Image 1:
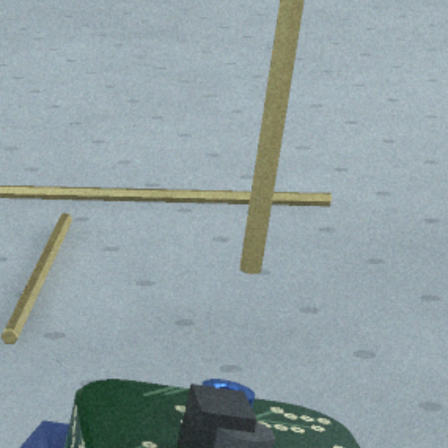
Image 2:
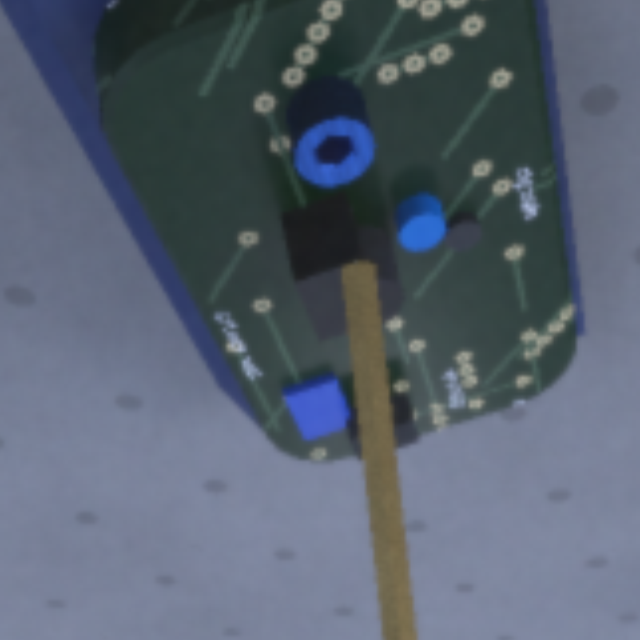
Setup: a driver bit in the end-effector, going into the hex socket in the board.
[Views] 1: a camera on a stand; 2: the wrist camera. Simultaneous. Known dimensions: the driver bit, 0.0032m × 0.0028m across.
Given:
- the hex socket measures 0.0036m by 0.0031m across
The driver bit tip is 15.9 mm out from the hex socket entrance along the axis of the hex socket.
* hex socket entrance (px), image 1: (228, 389)
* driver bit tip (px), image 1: (250, 269)
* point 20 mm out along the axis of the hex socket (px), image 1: (262, 247)
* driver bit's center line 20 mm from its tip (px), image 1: (271, 130)
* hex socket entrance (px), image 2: (335, 153)
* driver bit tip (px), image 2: (358, 268)
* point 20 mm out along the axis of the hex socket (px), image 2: (376, 335)
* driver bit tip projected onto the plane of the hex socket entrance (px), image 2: (325, 122)
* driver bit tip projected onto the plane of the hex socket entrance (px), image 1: (224, 379)
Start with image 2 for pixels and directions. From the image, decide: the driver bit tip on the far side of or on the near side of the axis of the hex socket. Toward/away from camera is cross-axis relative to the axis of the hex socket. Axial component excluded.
near side
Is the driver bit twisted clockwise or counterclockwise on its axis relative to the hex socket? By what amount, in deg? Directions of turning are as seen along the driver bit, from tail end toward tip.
Hard to tell from this view: probably between 16 deg clockwise and 17 deg counterclockwise. A closer look or another angle would help.
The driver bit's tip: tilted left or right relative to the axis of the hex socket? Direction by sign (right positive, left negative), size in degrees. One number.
6
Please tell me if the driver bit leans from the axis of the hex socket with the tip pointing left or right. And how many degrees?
6 deg right
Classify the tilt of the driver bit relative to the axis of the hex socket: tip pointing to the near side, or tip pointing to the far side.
near side
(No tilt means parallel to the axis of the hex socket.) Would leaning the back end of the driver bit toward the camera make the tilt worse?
No
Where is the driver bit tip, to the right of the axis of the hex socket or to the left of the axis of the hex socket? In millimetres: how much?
0.3 mm left
